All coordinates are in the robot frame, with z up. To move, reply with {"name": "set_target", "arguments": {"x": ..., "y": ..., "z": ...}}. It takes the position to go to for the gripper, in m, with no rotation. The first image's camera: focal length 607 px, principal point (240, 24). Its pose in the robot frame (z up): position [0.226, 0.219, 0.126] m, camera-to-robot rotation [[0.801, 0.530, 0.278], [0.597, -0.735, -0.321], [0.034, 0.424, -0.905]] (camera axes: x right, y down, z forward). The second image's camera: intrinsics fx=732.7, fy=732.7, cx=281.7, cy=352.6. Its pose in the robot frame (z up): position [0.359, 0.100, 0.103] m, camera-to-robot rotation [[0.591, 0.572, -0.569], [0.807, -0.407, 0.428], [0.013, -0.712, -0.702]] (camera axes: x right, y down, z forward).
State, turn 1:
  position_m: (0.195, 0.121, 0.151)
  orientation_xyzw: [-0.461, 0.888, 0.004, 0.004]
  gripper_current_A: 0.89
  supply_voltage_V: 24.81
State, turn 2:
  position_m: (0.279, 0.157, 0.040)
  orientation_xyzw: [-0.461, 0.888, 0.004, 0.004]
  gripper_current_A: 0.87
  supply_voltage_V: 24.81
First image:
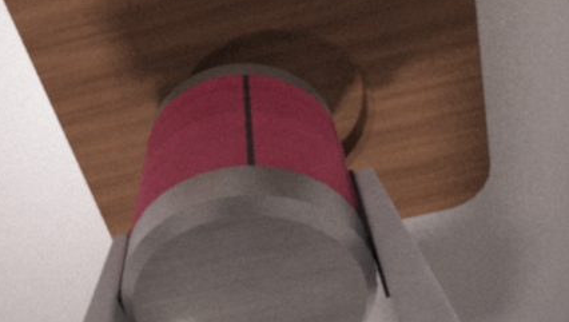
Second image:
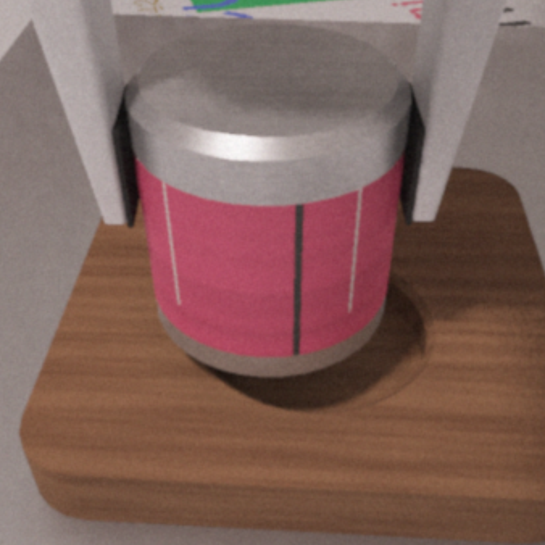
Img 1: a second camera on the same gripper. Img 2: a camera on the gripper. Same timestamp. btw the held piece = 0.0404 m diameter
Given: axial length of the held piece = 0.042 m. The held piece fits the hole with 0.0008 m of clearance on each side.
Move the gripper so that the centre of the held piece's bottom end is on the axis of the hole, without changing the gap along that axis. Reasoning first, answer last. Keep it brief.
Now at (0.279, 0.157, 0.040)
Move by (0.005, 0.006, 0.000)
x: 0.279 + 0.005 = 0.284
y: 0.157 + 0.006 = 0.163
z: 0.040 + 0.000 = 0.040
Answer: {"name": "set_target", "arguments": {"x": 0.284, "y": 0.163, "z": 0.040}}
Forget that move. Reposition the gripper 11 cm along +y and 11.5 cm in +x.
{"name": "set_target", "arguments": {"x": 0.394, "y": 0.267, "z": 0.040}}
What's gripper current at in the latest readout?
0.87 A
